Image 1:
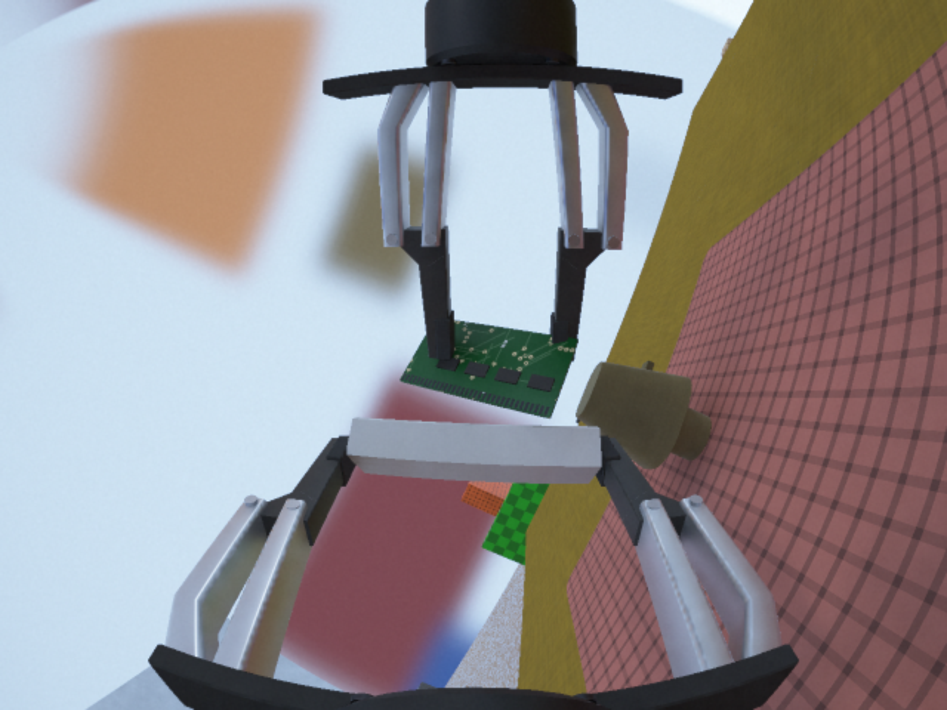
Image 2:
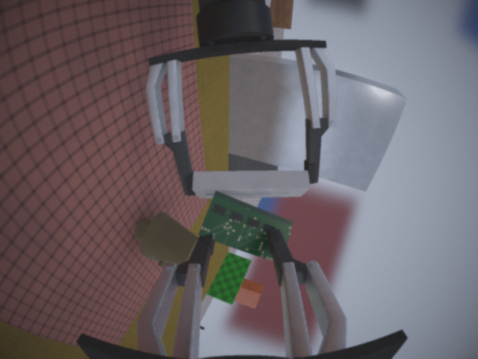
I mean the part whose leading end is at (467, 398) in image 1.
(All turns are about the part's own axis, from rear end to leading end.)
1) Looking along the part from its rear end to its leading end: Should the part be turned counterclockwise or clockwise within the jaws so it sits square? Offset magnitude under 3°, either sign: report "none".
Counterclockwise
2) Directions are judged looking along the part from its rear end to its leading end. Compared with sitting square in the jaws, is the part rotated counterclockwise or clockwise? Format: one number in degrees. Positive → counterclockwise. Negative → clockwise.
-16
